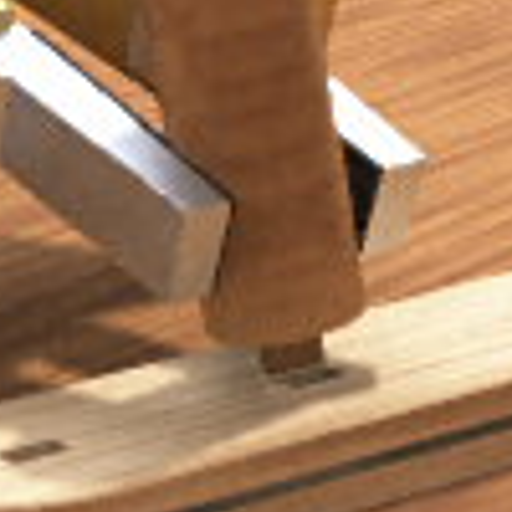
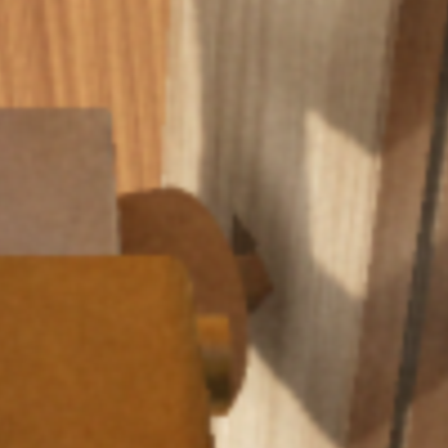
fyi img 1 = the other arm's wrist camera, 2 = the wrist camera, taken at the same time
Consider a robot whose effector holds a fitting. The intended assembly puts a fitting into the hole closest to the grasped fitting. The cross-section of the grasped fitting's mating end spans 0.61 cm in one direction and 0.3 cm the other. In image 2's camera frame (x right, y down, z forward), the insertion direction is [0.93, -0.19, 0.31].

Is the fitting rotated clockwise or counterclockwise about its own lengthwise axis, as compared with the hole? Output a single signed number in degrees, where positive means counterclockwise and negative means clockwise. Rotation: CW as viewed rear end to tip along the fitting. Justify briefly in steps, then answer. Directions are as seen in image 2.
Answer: Across its tip, its midline runs from (243, 270) to (259, 307)
Matched to the hole, that would run from (241, 276) to (261, 301)
So it's rolled about 26° clockwise
Answer: -26
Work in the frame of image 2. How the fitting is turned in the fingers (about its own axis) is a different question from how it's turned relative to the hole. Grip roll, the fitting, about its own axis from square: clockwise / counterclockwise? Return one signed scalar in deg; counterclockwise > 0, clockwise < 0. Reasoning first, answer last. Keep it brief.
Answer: Across its tip, its midline runs from (243, 270) to (259, 307)
Square in the fingers, that would run from (241, 276) to (261, 301)
So it's rolled about 26° clockwise
Answer: -26
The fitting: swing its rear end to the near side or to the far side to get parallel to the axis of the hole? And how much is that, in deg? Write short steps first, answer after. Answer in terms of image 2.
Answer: Tip at (251, 288)
10 mm back along its center line: (129, 313)
If it were straight, that would be at (124, 323)
The difference has a component of 6.1 px to the near side
At about 4.46 px/mm, that's 6.1 / 4.46 = 1.4 mm
Its rear end leans asin(1.4 / 10) = 8° that way, so its tip points to the far side
Answer: 8° to the far side
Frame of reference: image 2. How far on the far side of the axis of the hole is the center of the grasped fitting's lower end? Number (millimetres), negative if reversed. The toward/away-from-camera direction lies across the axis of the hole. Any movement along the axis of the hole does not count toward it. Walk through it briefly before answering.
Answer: Image 2: tip at (251, 288), hole at (242, 263)
Image 1: tip at (294, 366), hole at (311, 377)
Let g be the gap along the axis, d the offset away from image 2's camera, and s the offset downward in image 2
s ≈ 1.9 mm
In image 2 it looks -0.1 mm out along the axis: 0.93 g + 0.37 d = -0.1
In image 1 it looks -1.7 mm across the axis (right is positive): 1.0 d + 0.1 s = -1.7
Solving: g = 0.6 mm, d = -1.9 mm
Answer: -1.9
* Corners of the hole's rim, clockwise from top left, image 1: (272, 380), (325, 366), (349, 374), (296, 388)
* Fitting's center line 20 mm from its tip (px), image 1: (260, 182)
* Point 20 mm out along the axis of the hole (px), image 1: (306, 187)
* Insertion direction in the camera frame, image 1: [0.08, 0.95, 0.29]
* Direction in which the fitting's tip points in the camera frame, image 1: [0.23, 0.93, 0.30]
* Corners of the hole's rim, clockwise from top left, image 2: (233, 211), (256, 242), (250, 315), (227, 282)
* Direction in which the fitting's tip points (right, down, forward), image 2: [0.90, -0.10, 0.42]
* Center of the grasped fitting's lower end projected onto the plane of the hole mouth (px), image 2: (258, 286)
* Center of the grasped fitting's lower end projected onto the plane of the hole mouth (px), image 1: (294, 371)
